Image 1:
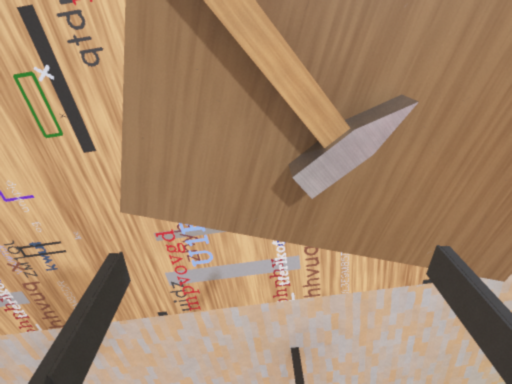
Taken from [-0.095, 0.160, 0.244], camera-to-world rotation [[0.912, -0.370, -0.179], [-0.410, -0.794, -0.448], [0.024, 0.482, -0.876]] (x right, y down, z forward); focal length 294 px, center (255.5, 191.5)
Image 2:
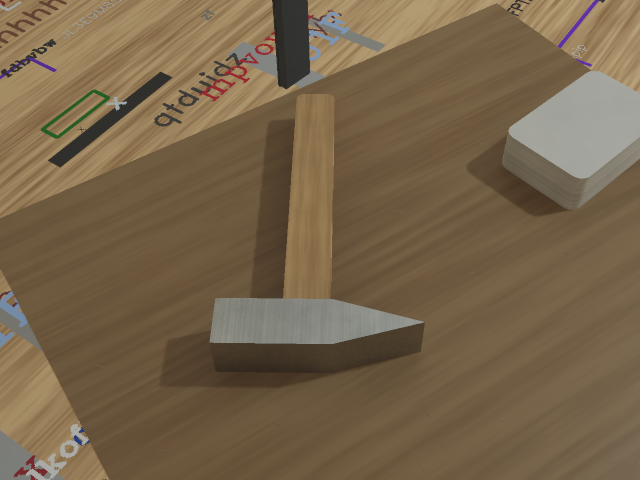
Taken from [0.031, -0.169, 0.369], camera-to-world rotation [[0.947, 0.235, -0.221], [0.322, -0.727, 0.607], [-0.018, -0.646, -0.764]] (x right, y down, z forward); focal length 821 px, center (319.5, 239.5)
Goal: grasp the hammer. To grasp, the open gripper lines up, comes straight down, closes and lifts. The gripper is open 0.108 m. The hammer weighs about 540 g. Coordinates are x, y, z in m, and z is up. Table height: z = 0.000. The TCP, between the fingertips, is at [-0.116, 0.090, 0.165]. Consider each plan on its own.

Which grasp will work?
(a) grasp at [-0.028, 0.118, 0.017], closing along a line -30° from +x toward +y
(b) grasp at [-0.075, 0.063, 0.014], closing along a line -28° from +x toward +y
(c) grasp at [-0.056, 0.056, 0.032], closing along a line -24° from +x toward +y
(b)

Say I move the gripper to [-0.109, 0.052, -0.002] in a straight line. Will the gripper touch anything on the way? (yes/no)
yes

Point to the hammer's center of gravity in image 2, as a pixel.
[299, 321]

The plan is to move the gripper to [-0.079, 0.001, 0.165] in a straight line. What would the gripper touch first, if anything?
Nothing
